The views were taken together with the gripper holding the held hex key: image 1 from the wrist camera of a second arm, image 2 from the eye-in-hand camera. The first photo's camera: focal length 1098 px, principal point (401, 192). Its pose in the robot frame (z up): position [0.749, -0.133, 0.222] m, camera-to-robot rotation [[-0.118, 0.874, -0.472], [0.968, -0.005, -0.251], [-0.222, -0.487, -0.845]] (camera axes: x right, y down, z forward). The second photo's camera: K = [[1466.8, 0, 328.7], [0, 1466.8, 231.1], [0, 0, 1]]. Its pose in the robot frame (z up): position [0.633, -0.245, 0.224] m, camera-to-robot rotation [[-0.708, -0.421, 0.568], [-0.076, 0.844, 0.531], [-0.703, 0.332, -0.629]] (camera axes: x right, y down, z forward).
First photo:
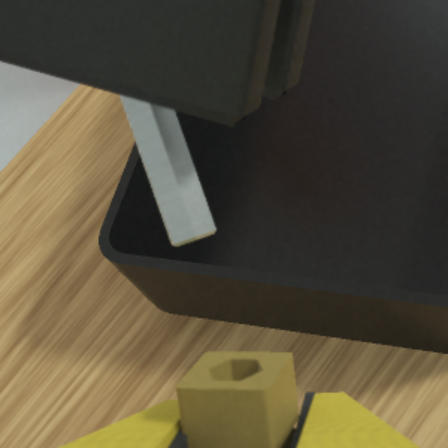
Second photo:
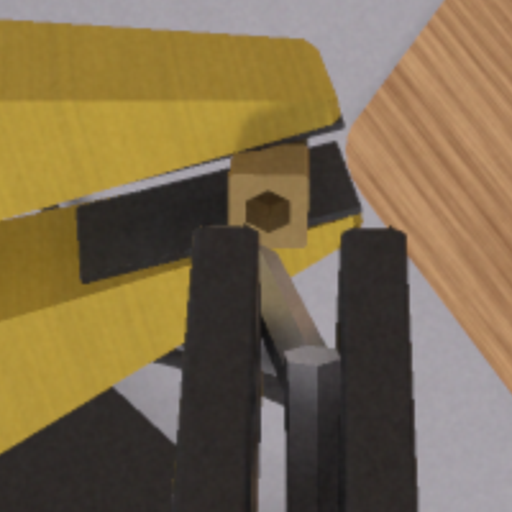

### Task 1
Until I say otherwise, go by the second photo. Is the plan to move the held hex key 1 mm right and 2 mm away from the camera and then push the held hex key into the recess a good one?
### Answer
No. Swing the held hex key's rear end 9° left and 18° away from the camera, pivoting on its tip. Then make that move, and slide it straight in.
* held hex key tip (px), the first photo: (194, 240)
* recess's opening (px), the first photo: (235, 369)
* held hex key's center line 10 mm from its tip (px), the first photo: (154, 125)
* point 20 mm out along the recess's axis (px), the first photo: (208, 143)
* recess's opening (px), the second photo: (268, 211)
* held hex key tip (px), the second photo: (256, 263)
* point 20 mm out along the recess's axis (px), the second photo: (262, 333)
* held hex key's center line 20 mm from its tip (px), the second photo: (290, 336)
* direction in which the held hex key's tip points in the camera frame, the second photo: [-0.18, -0.26, 0.95]
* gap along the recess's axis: 12 mm
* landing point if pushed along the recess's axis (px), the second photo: (260, 195)
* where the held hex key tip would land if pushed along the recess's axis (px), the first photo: (211, 373)
